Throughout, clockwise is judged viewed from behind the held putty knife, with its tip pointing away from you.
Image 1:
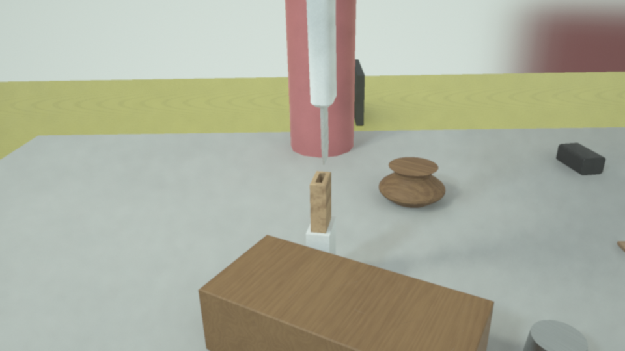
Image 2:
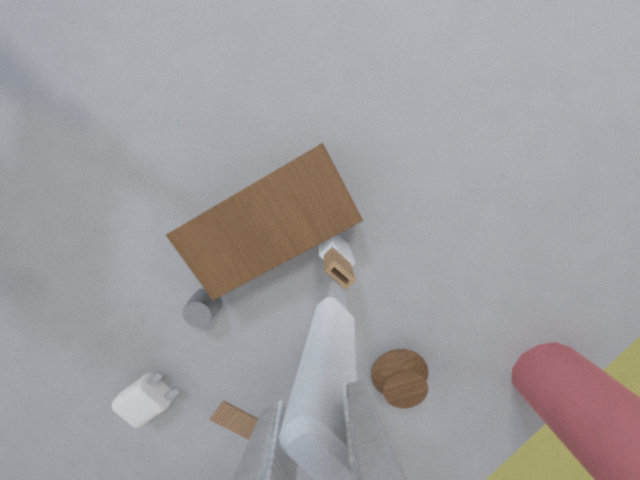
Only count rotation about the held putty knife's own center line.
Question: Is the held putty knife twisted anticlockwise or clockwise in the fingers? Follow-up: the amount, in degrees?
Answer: 25 degrees anticlockwise

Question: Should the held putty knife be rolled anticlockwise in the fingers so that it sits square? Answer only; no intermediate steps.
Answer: no
